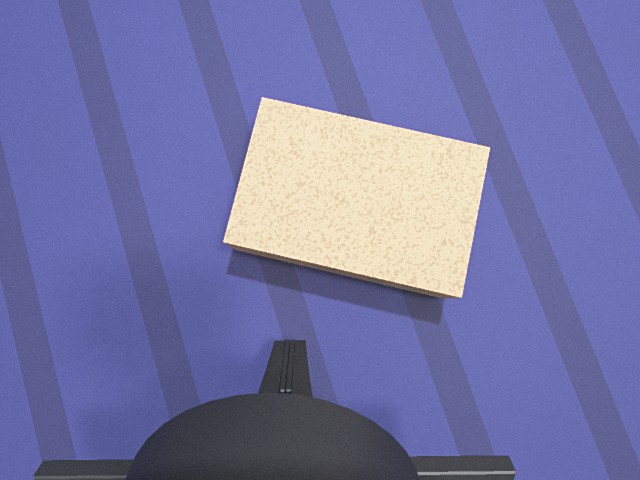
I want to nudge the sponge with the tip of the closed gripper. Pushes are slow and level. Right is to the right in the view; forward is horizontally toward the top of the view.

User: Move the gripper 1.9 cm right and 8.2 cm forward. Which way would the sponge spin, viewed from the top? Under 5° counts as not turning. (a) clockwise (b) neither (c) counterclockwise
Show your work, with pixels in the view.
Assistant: The push goes from (290, 345) to (334, 160).
In the view, it goes mostly up.
The center of mass is at (355, 201).
The push's line passes left of the center of mass.
Pushing up, left of the center of mass, turns it clockwise.
Answer: a

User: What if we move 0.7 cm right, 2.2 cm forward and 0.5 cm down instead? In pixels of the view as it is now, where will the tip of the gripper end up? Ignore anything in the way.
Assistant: (306, 294)

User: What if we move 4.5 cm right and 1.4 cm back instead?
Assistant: (398, 380)

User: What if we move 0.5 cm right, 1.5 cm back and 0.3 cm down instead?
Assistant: (302, 381)

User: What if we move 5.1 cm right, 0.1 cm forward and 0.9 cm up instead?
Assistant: (414, 345)

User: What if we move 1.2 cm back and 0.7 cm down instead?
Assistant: (291, 373)
